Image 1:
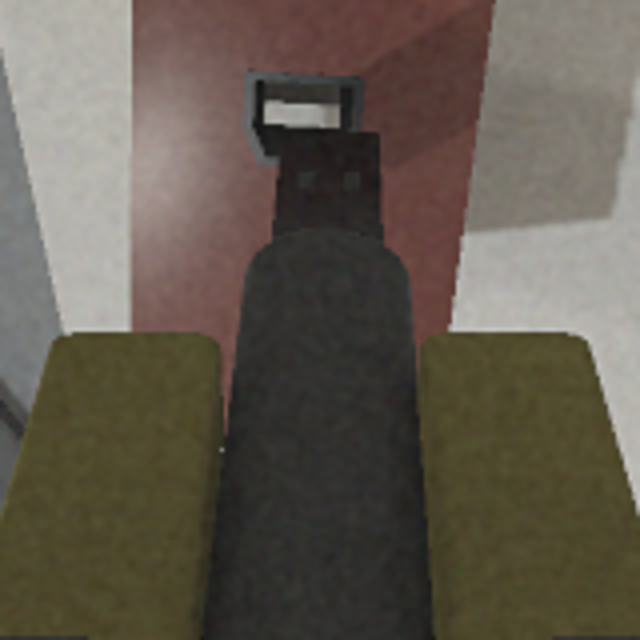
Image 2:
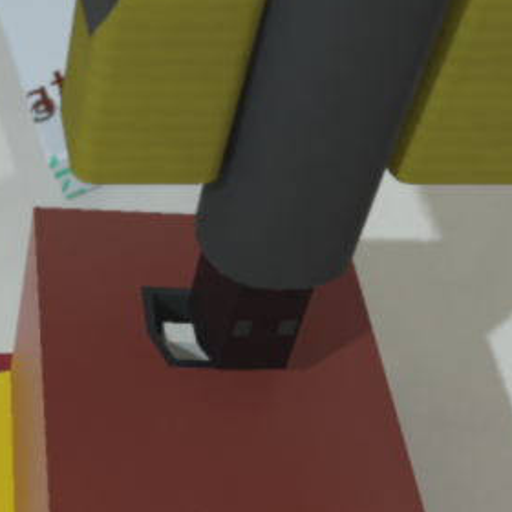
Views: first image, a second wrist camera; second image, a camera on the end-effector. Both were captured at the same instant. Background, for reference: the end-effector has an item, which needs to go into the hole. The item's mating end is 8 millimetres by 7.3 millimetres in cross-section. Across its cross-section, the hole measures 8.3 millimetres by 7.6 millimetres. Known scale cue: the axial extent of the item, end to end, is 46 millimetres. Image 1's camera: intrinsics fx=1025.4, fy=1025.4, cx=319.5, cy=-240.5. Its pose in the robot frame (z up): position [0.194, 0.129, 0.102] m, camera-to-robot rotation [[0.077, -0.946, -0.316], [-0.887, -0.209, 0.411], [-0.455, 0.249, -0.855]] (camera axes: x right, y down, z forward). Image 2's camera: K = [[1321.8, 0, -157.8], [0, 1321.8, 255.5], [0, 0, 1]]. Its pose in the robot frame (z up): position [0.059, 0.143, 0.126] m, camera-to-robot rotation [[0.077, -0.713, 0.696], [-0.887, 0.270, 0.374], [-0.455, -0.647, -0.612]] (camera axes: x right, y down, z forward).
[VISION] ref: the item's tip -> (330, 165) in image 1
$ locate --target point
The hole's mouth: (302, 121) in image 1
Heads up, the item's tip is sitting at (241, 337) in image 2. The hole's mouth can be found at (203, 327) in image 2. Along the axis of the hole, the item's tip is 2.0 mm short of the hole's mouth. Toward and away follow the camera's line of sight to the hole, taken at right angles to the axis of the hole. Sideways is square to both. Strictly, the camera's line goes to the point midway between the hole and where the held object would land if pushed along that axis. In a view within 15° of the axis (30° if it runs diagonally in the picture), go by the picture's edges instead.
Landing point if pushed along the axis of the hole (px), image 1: (330, 149)
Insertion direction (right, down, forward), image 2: [0.00, 0.70, 0.71]
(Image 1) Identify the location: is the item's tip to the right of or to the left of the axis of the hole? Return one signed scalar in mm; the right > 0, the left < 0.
2.4
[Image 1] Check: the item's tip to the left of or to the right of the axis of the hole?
Right
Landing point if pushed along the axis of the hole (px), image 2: (236, 352)
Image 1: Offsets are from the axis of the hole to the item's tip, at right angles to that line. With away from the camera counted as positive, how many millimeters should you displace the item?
-2.9 mm
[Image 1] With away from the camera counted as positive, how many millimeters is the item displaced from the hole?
2.9 mm
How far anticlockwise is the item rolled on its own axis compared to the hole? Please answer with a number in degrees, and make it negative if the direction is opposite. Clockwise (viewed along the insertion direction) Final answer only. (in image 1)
4
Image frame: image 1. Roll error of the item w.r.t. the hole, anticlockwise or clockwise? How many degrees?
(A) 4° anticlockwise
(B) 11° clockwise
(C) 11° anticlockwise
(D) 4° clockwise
A
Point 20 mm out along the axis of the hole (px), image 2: (253, 155)
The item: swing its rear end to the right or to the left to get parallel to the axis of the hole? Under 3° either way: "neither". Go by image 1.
neither
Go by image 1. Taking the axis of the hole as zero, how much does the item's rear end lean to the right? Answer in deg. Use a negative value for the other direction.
-2
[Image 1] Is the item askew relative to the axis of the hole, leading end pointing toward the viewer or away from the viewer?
Toward
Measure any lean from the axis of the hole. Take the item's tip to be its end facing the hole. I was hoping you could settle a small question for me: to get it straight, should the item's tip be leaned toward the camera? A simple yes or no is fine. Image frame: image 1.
No
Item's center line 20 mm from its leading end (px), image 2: (294, 166)
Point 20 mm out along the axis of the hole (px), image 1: (297, 319)
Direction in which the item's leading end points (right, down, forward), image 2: [0.03, 0.68, 0.73]
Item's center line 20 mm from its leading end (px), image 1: (324, 386)
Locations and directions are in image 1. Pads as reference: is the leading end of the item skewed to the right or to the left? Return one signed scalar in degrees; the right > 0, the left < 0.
2
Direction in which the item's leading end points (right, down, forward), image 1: [0.03, -0.34, 0.94]
